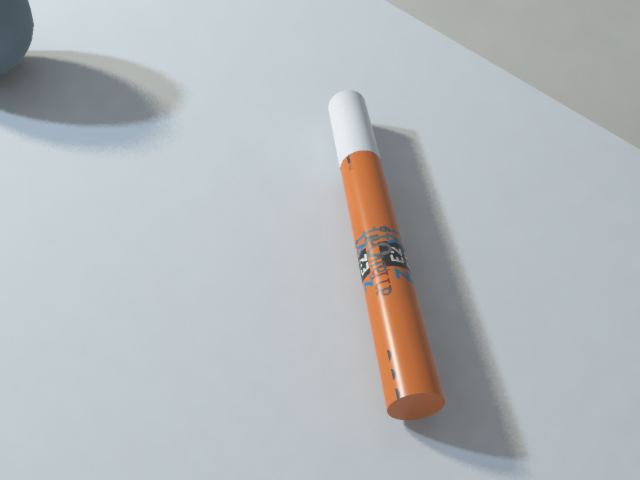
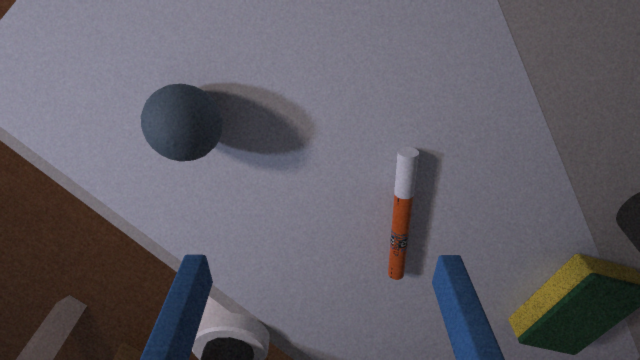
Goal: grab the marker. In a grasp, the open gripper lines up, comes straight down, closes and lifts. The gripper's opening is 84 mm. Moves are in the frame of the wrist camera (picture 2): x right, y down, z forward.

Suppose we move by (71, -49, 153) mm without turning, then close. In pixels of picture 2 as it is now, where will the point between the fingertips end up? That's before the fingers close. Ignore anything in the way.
(409, 160)

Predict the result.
It's held firmly, and lifts cleanly.

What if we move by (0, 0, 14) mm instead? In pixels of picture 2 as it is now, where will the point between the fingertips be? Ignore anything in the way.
(321, 261)

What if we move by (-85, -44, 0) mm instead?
(93, 152)

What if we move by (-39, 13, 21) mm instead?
(230, 288)
